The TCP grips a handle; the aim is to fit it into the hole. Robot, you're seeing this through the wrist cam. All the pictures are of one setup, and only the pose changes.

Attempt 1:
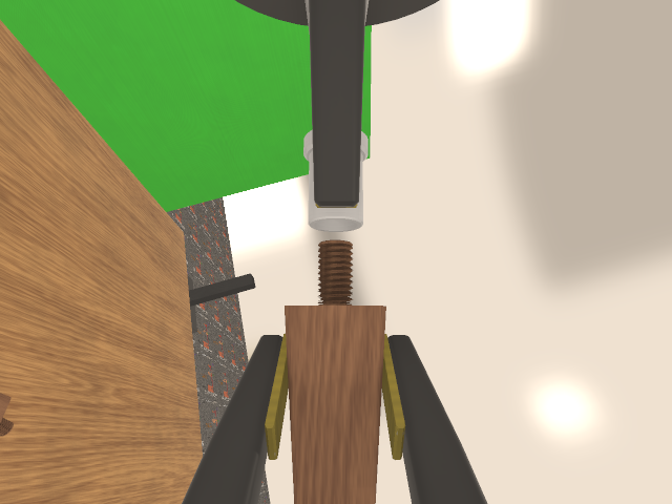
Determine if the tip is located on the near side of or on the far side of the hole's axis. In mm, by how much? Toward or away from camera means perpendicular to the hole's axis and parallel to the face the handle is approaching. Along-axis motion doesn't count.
Far side, 9.4 mm
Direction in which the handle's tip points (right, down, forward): [0.00, -0.98, 0.19]

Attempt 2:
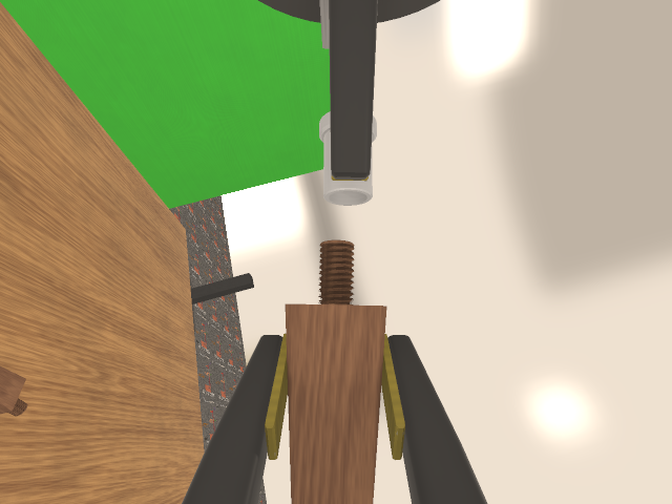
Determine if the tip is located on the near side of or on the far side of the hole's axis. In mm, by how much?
Far side, 0.1 mm
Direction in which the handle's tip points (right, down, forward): [0.02, -0.98, 0.21]
